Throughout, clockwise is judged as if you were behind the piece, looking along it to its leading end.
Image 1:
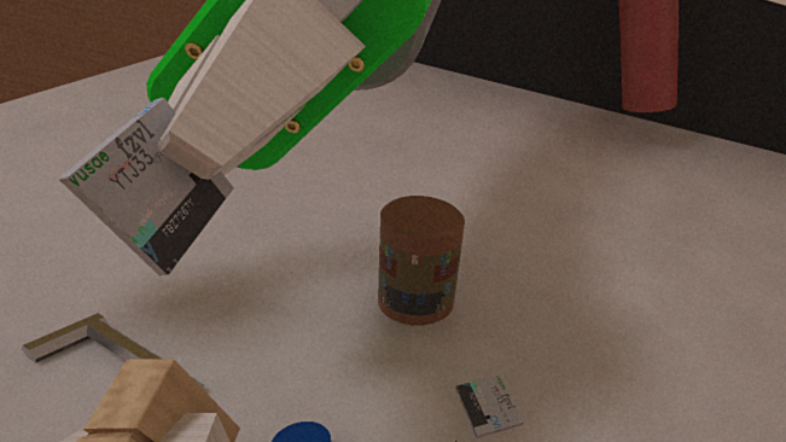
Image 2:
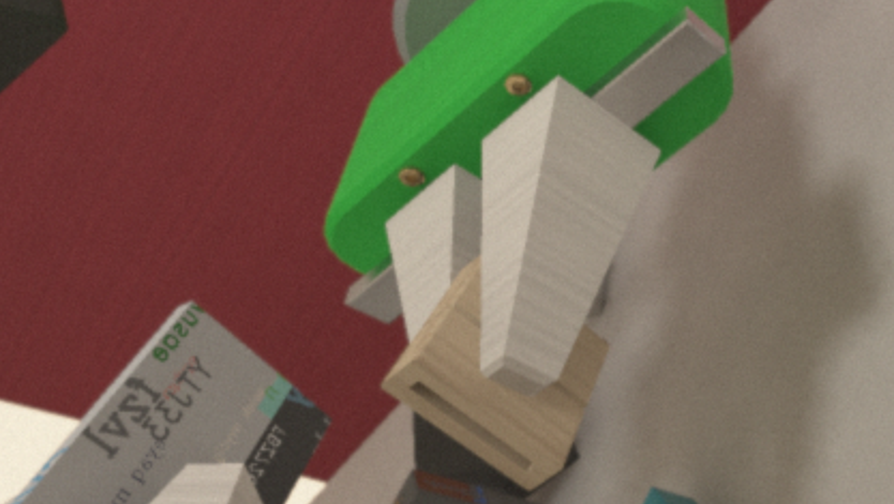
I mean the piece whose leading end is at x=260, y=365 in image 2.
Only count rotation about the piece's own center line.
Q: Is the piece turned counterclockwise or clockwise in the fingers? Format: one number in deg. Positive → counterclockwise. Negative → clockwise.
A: 26
